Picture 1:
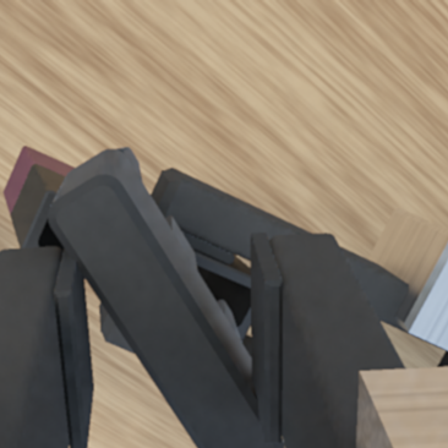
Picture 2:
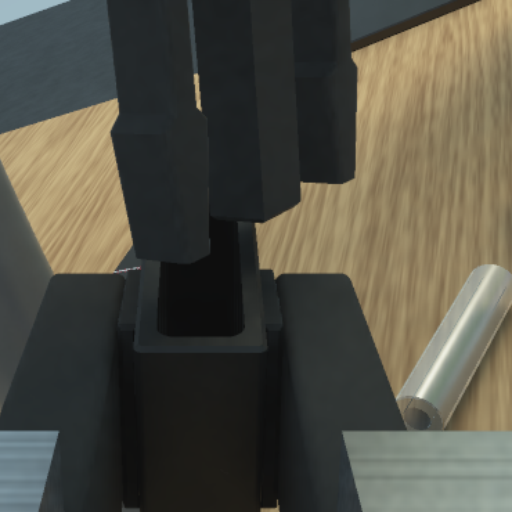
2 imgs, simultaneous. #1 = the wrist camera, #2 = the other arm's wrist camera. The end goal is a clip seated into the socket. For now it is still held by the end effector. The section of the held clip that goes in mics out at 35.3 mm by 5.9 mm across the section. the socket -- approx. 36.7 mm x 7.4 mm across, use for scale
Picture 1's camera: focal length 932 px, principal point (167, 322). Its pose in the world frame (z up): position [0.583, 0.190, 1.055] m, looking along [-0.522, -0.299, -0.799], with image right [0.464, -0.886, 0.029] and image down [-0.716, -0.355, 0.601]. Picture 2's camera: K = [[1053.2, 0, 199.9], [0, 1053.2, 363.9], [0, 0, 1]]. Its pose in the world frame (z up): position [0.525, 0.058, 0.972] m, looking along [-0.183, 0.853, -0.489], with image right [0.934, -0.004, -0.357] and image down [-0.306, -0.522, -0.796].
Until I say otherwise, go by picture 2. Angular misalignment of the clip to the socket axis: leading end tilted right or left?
right
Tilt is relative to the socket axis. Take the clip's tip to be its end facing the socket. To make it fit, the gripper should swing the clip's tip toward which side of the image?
Left
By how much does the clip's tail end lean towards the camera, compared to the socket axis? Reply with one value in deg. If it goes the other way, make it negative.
-11
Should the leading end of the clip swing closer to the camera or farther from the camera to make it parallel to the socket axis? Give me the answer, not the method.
farther
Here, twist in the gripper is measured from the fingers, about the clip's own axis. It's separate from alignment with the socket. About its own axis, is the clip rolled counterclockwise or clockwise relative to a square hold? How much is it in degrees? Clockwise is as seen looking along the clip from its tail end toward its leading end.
counterclockwise, 28°
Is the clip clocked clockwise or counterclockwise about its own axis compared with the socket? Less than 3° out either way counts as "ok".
clockwise
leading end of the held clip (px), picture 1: (166, 242)
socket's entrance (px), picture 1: (150, 270)
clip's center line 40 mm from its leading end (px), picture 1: (171, 326)
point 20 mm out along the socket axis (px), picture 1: (179, 308)
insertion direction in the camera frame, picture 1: [-0.22, -0.32, 0.92]
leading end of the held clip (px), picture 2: (256, 213)
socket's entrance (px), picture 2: (200, 236)
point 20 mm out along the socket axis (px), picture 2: (200, 26)
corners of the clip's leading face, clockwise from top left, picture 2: (132, 258), (307, 174), (357, 176), (189, 264)
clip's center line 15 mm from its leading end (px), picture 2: (245, 50)
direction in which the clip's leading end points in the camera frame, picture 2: [0.09, 0.92, 0.38]
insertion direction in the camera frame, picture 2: [0.00, 0.84, 0.55]
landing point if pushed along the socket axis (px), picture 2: (255, 235)
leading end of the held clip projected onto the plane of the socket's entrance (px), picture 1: (163, 239)
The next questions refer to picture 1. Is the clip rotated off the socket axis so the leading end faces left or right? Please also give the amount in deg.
right, 12°
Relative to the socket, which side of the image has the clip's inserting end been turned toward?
Right
